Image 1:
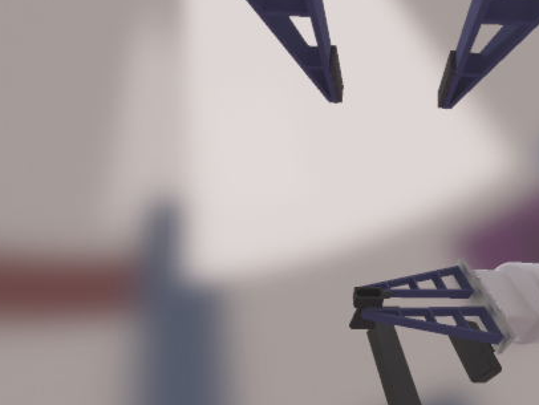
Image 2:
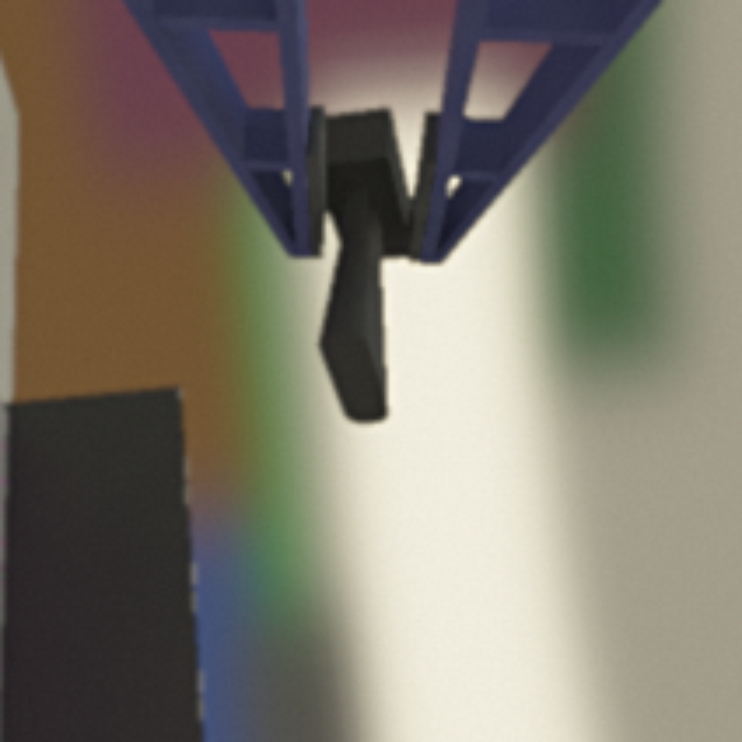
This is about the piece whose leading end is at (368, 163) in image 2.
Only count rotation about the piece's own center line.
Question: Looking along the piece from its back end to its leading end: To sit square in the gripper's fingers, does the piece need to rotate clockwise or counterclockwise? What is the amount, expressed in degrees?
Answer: clockwise, 13°

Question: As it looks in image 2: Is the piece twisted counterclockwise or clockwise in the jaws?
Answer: counterclockwise
